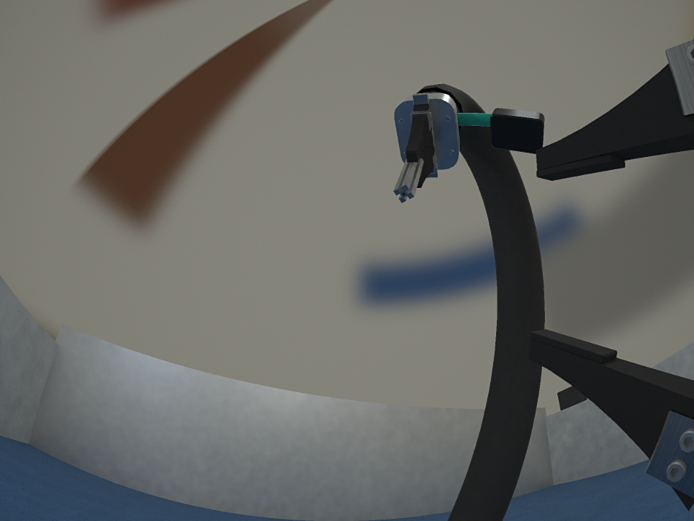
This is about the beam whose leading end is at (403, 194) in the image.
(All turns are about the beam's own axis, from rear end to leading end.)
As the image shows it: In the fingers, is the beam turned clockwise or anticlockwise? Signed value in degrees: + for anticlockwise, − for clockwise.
26

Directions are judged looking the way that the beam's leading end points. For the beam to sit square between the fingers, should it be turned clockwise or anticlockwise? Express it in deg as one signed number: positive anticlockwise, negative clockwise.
26

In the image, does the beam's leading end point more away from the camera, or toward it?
Toward

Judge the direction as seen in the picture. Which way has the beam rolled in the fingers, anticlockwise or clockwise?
Anticlockwise

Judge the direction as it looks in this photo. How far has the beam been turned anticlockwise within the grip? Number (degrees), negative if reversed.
26
